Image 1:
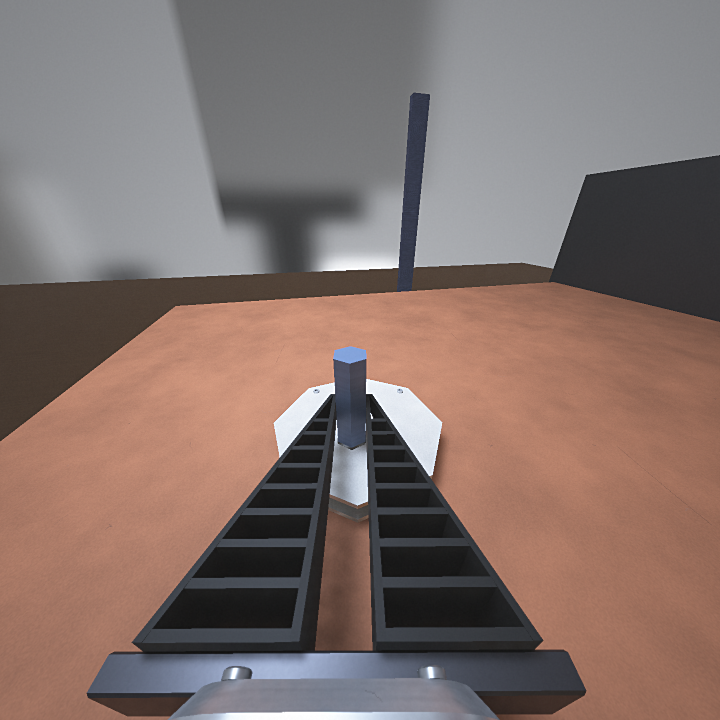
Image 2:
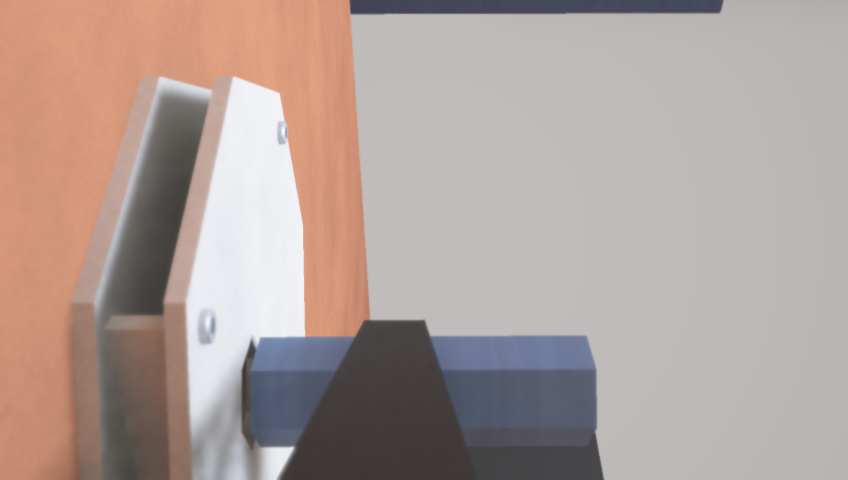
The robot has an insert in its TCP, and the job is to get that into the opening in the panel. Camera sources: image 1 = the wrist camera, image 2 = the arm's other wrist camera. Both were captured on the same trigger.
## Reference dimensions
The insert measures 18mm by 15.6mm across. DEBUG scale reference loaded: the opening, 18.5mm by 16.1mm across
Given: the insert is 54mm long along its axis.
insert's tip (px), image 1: x=351, y=435
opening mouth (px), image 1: x=352, y=437
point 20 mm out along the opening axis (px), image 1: x=351, y=410
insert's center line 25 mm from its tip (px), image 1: x=351, y=401
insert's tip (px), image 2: x=260, y=392
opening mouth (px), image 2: x=252, y=392
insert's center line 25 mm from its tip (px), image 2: x=412, y=391
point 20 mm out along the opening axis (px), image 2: x=374, y=391
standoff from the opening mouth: 1.2 mm
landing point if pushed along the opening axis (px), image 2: x=252, y=392
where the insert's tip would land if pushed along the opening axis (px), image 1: x=352, y=437
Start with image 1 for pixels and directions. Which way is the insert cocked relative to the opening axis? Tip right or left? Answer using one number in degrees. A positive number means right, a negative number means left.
0
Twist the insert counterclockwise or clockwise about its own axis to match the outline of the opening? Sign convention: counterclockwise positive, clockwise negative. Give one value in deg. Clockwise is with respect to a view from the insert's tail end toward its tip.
0
